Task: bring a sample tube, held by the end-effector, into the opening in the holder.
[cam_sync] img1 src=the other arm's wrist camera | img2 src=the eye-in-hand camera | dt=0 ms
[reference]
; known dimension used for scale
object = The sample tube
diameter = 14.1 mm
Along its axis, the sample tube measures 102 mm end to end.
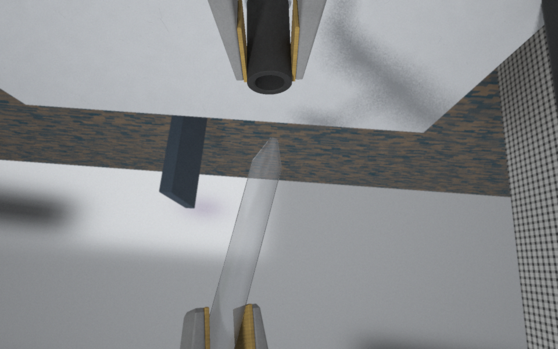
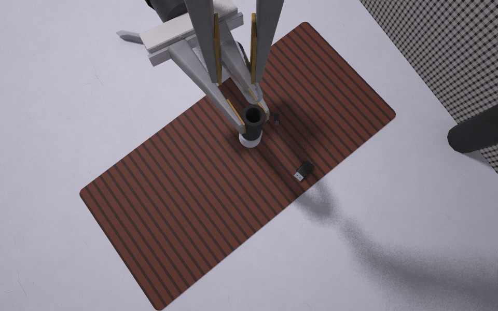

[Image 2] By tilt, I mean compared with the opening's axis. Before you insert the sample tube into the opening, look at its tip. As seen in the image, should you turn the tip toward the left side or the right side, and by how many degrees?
The left side, 9 degrees

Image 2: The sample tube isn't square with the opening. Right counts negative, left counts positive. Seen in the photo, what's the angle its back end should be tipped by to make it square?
-9°

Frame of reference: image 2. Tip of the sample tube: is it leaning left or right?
Right.

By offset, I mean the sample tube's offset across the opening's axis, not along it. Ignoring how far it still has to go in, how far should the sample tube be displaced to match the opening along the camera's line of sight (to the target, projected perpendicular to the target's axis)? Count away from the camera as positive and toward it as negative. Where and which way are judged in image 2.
-2.6 mm

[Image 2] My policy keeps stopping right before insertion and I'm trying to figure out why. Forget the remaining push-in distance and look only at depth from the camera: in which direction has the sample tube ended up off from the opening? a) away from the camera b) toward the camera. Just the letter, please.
a

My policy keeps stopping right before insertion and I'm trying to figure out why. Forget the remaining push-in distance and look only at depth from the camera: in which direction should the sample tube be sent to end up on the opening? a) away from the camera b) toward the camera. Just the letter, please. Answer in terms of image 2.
b

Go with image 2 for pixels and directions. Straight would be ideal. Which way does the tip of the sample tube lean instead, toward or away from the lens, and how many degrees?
Away from the lens, 14°
